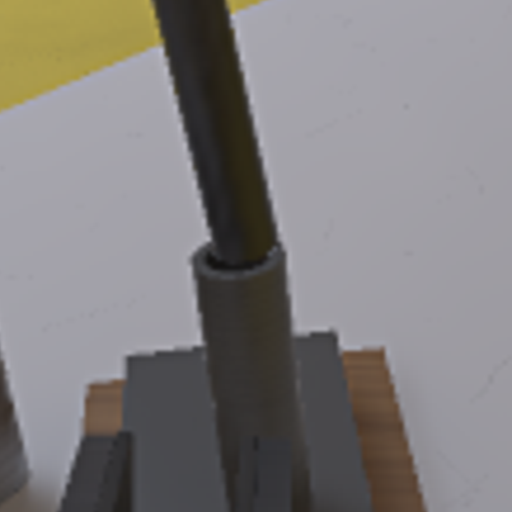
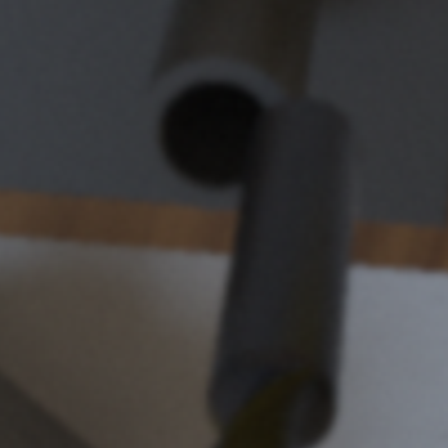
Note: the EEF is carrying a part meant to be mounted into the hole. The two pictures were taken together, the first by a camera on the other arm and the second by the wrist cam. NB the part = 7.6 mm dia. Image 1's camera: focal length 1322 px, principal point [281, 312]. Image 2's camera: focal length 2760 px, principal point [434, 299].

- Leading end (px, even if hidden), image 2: [305, 143]
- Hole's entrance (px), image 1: [237, 255]
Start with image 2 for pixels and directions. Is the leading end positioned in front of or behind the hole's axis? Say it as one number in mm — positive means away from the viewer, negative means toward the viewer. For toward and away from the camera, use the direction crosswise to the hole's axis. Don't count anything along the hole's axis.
-2.0
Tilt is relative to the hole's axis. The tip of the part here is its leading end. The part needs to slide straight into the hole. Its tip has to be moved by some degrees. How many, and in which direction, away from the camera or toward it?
5 degrees, away from the camera.
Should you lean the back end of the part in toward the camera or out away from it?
toward
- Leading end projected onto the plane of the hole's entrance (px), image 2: [307, 125]
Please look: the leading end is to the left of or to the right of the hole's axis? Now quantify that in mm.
6.0 mm right
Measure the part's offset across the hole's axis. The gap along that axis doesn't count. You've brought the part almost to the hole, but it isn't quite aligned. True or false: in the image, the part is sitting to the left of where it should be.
False
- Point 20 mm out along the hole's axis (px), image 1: [217, 96]
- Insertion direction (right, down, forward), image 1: [0.10, 0.86, 0.50]
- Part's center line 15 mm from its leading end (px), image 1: [219, 130]
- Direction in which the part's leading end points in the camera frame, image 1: [0.19, 0.84, 0.50]
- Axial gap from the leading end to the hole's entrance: 3.6 mm
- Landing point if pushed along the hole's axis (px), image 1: [251, 278]
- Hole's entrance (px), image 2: [217, 135]
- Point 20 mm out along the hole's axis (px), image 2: [192, 246]
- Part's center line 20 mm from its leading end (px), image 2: [287, 284]
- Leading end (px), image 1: [248, 251]
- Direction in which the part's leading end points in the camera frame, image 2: [0.01, -0.49, 0.87]
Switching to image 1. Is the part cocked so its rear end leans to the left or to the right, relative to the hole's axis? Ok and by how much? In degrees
5° left
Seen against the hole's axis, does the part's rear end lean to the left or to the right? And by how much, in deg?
5° left
